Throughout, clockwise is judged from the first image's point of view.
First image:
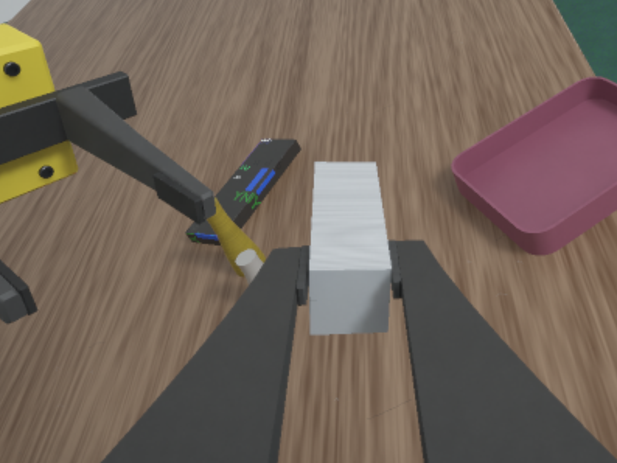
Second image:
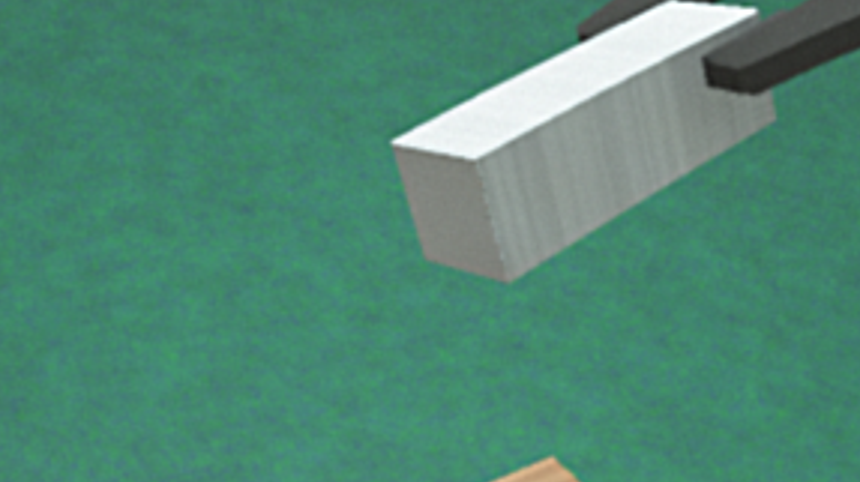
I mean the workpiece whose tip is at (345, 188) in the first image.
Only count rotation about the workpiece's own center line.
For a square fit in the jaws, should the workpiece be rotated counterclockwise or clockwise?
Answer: counterclockwise
